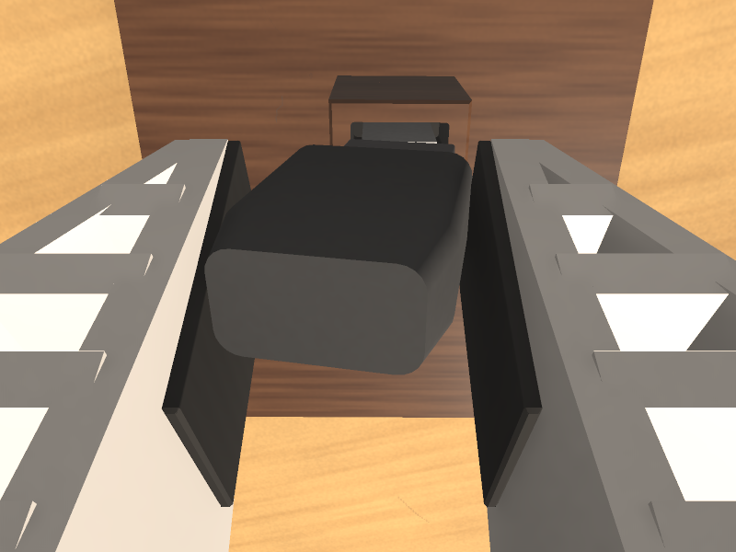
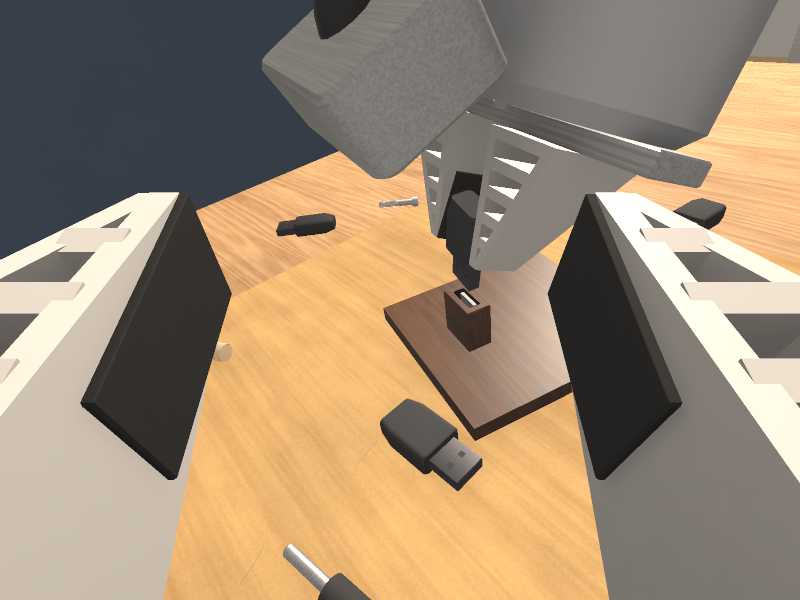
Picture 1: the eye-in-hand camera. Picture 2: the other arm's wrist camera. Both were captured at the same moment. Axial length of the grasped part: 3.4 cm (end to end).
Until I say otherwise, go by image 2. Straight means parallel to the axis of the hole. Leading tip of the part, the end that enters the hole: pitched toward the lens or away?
Away
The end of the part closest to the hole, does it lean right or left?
It leans left.
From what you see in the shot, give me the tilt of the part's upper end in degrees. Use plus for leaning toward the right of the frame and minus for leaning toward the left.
6°
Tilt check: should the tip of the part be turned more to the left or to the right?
right
